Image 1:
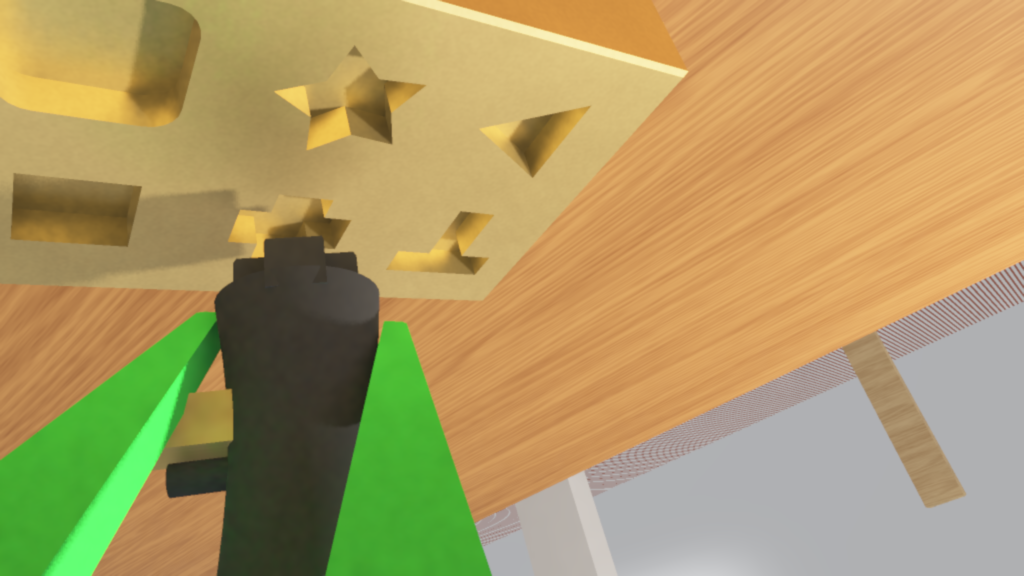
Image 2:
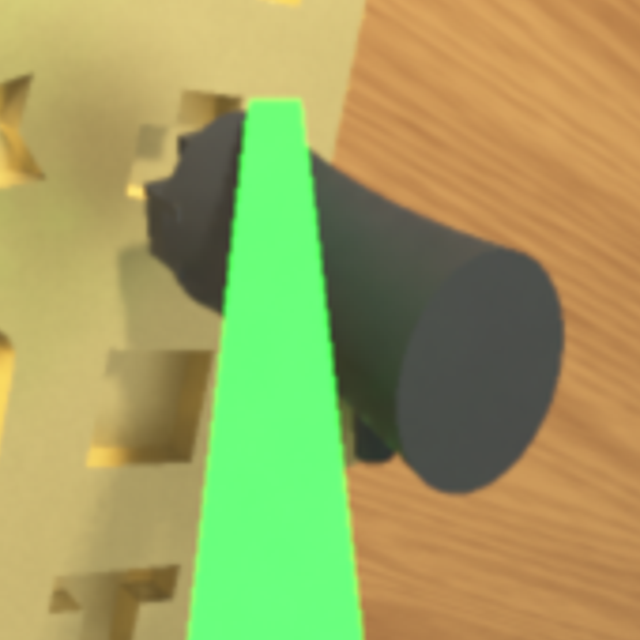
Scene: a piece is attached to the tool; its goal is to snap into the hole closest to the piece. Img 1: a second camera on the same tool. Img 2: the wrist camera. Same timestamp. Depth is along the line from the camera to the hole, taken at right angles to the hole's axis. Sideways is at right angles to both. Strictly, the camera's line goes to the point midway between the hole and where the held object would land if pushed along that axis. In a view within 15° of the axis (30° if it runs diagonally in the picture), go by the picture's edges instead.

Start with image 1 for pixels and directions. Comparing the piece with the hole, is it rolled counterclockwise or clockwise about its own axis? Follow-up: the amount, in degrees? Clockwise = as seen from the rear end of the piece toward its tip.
Counterclockwise, 20°
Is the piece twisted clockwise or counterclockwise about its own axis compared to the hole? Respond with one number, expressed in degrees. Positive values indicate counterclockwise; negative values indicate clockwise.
20
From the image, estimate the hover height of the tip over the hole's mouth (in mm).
11.1 mm
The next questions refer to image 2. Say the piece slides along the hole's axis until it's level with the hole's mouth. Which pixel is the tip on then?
(166, 175)
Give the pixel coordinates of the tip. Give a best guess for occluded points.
(212, 197)
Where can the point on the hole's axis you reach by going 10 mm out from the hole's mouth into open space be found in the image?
(240, 184)
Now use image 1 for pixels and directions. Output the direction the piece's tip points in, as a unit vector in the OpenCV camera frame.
[-0.19, -0.84, 0.51]
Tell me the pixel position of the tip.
(297, 269)
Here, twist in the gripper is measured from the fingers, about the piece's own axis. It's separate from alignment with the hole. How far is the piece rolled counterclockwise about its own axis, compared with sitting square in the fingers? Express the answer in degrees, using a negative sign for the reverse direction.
-4
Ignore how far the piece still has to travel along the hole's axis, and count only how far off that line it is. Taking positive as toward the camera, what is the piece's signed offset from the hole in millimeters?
+4.7 mm
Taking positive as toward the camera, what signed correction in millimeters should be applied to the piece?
-4.7 mm
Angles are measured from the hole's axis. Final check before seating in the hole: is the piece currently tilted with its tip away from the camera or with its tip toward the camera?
It is tilted with its tip 2° away from the camera.
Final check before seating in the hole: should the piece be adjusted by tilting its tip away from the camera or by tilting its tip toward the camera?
It should be adjusted by tilting its tip 2° toward the camera.
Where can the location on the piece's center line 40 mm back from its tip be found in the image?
(312, 512)
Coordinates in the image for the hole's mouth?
(290, 230)
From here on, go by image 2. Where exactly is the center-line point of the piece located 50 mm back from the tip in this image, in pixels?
(479, 372)
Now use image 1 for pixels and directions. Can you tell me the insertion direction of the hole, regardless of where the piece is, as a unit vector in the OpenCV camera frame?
[-0.26, -0.85, 0.46]
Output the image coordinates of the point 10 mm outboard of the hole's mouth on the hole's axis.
(298, 279)
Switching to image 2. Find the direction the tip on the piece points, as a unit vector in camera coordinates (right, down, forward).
[-0.53, -0.32, 0.78]
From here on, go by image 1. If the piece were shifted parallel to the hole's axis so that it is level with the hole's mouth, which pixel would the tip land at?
(288, 214)
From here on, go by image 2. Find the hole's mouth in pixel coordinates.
(198, 166)
